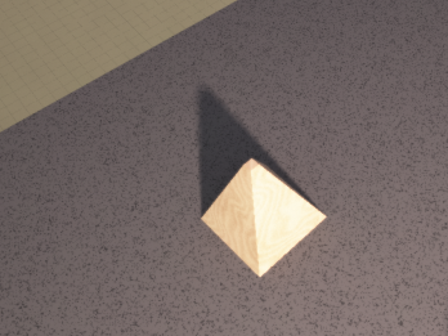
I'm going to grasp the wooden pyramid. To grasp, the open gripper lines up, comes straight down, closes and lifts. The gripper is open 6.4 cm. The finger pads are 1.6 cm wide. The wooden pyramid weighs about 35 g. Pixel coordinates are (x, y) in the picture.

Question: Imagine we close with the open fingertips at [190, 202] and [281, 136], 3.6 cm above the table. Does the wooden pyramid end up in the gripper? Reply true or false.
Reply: true
